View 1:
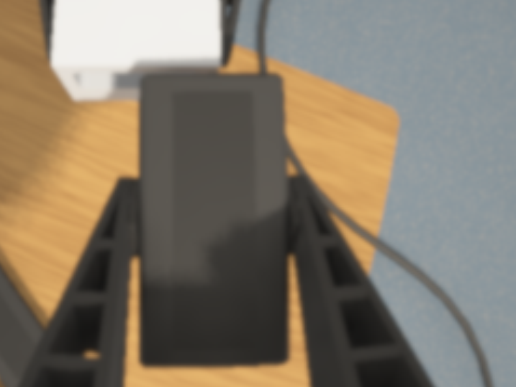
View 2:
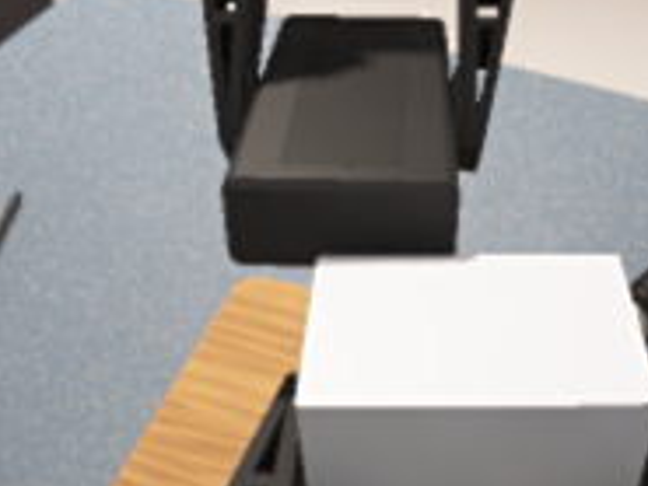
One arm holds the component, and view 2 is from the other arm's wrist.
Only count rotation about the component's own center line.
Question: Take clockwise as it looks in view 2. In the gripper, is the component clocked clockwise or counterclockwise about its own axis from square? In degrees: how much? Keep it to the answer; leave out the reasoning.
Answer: 0.0°
